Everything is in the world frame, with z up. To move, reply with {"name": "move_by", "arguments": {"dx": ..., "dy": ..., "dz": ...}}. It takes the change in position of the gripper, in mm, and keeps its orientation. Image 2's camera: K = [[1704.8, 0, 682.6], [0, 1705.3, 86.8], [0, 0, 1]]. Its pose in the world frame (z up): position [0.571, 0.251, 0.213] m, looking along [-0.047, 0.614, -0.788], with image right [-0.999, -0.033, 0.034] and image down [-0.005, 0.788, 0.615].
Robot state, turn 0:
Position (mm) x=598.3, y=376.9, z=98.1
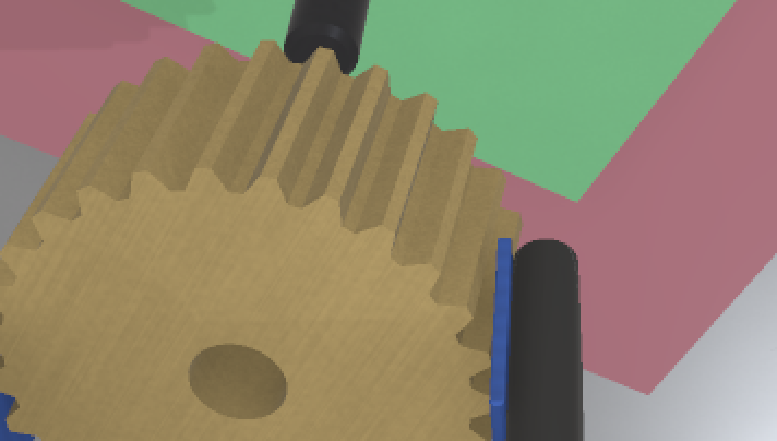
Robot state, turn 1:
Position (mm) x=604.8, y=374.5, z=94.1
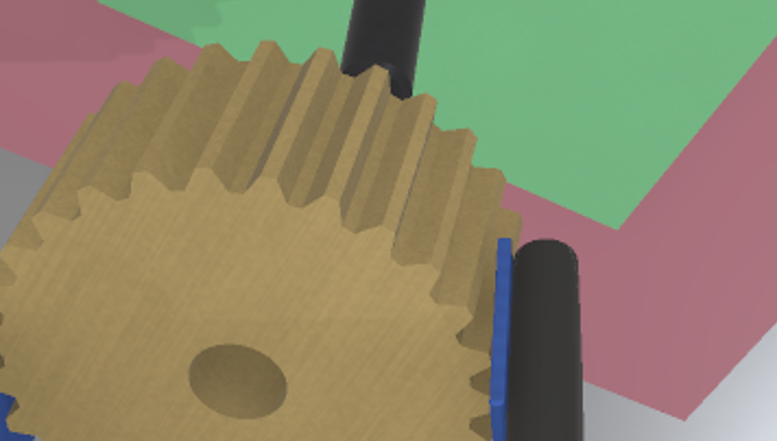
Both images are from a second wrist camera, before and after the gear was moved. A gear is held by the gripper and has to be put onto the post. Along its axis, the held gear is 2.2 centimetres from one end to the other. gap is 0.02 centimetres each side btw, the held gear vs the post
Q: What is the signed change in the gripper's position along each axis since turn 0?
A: x=6.5, y=-2.4, z=-4.0
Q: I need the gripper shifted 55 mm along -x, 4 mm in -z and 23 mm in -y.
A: {"name": "move_by", "arguments": {"dx": -55.0, "dy": -23.0, "dz": -4.0}}
